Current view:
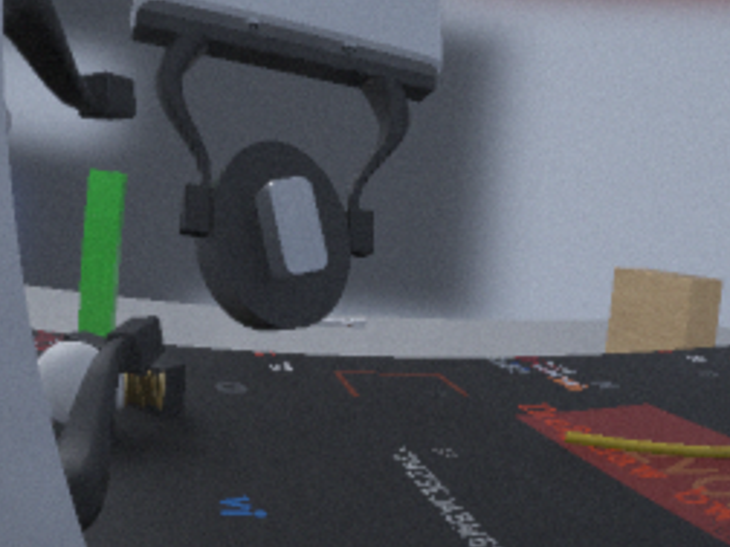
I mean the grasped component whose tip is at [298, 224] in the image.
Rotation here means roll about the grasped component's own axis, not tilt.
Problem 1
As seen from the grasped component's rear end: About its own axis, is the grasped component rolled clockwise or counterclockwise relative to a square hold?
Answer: Clockwise
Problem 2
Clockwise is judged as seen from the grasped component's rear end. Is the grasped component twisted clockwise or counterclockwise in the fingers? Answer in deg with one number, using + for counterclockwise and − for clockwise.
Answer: -17
